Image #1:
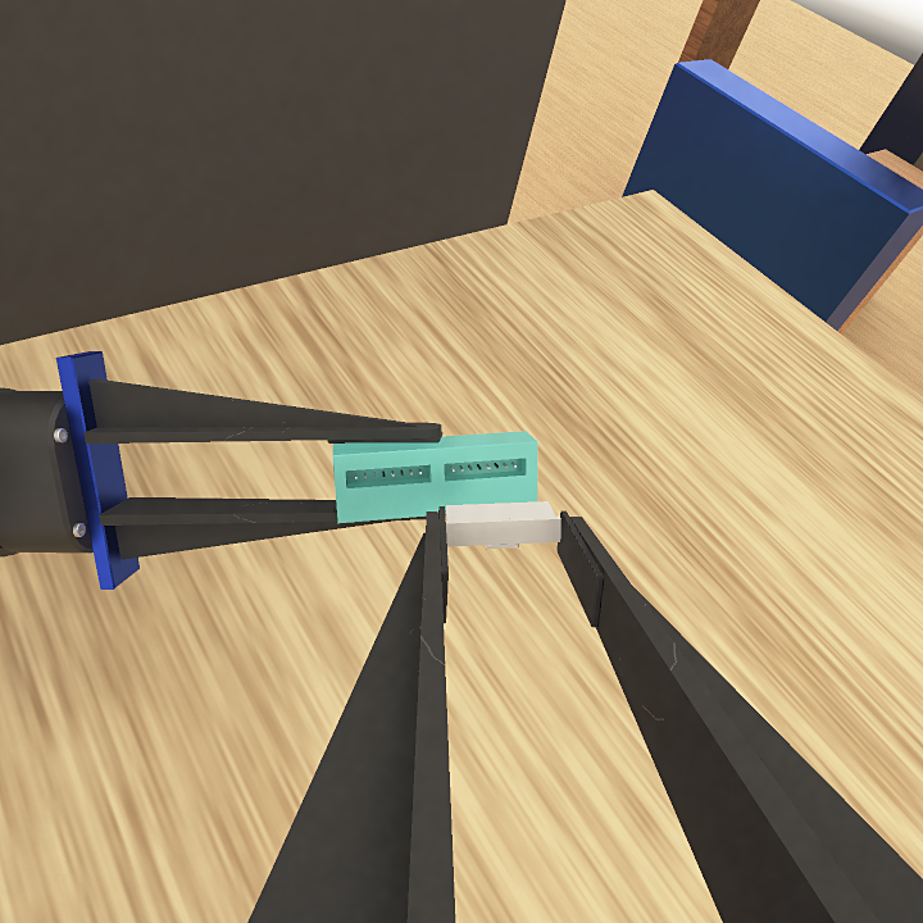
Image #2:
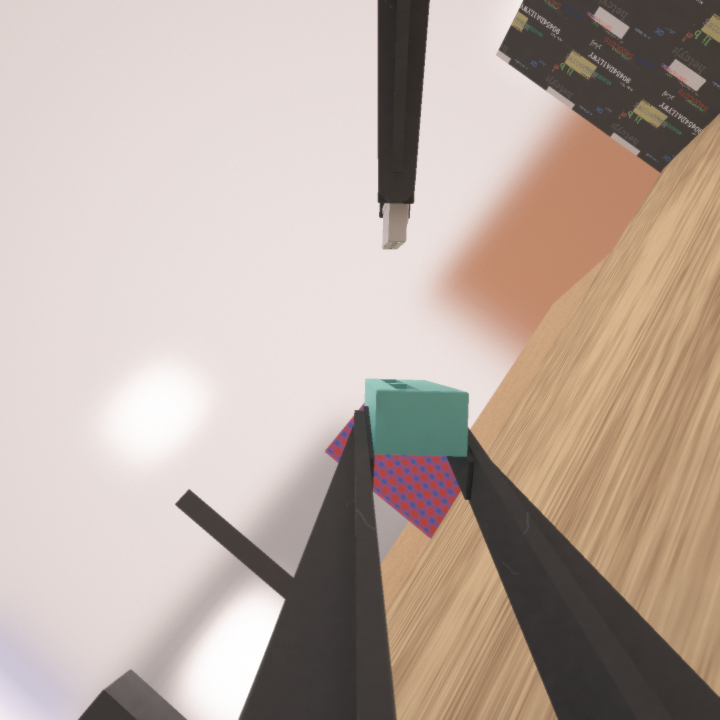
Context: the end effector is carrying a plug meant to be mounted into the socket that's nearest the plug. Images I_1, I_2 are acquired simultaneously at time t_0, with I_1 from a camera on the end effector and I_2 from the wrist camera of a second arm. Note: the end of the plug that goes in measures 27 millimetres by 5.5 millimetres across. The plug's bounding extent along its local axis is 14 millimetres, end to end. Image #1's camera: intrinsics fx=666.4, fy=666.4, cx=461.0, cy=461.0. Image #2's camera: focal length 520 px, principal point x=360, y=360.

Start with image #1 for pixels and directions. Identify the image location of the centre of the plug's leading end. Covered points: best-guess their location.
x=497, y=512

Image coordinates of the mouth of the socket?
x=485, y=469

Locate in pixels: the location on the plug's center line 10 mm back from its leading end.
x=501, y=526

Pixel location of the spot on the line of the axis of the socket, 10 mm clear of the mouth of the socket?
x=491, y=478

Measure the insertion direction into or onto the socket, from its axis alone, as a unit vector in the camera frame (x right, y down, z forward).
[-0.16, -0.26, 0.95]

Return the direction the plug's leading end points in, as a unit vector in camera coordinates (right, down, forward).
[-0.04, -0.27, 0.96]

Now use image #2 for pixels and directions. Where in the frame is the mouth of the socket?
x=391, y=381

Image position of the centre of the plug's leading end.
x=393, y=246

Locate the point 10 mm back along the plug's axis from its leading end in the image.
x=394, y=214

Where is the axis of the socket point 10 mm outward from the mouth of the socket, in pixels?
x=392, y=351

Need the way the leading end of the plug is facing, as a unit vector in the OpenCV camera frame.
[-0.03, 0.99, 0.12]

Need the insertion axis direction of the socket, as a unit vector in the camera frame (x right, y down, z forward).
[-0.03, 1.00, 0.00]

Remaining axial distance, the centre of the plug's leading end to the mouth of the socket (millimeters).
44.9 mm

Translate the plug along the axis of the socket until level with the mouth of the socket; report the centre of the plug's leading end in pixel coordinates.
x=388, y=381

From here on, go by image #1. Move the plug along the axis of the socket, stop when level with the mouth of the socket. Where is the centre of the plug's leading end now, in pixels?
x=468, y=466

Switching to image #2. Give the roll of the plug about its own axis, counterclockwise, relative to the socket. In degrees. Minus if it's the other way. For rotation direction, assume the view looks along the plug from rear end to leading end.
0

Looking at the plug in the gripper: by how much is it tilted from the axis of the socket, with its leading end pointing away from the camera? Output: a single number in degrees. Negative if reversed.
7

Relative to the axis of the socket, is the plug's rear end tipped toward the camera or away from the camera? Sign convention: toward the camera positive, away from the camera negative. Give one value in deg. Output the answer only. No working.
7

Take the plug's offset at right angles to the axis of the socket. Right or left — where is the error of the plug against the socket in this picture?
Left

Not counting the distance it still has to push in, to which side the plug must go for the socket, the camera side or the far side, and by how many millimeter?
To the far side, 5.9 mm.

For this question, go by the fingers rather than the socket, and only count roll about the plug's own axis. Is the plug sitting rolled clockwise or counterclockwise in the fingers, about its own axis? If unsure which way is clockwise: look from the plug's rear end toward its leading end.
counterclockwise

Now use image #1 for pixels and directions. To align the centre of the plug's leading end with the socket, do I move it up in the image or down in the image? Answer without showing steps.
down
